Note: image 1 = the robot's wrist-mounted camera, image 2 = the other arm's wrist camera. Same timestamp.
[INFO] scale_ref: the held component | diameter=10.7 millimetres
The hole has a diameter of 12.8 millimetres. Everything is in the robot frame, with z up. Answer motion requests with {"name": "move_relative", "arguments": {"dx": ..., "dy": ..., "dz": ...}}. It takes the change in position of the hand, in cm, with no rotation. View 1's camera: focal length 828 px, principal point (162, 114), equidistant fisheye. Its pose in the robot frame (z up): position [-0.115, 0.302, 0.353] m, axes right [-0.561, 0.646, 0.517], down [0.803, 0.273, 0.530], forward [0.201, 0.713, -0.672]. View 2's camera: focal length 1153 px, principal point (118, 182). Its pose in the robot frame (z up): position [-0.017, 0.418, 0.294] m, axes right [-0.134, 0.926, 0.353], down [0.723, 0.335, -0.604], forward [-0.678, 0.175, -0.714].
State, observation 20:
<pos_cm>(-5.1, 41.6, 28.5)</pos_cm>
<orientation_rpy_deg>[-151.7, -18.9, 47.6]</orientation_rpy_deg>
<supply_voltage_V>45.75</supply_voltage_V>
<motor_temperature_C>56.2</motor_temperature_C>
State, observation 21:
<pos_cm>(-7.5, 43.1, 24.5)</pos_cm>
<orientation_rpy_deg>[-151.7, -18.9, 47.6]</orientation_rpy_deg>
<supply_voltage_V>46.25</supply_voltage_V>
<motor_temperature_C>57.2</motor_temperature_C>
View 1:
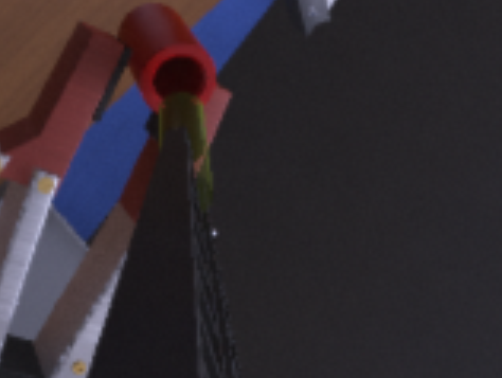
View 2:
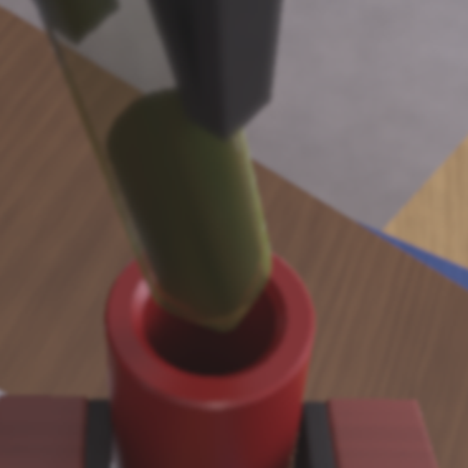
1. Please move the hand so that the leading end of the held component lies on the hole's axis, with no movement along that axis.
{"name": "move_relative", "arguments": {"dx": -0.2, "dy": -0.1, "dz": 0.0}}
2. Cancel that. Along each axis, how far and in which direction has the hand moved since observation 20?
(-2.4, 1.5, -4.0)
